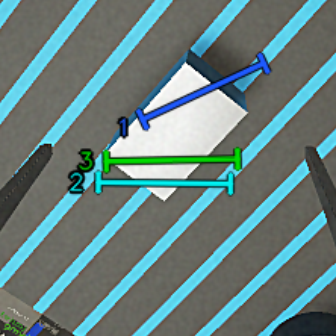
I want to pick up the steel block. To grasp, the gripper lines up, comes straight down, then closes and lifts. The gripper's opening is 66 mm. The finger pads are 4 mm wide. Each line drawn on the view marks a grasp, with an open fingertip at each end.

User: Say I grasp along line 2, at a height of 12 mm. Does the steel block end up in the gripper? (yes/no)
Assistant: no
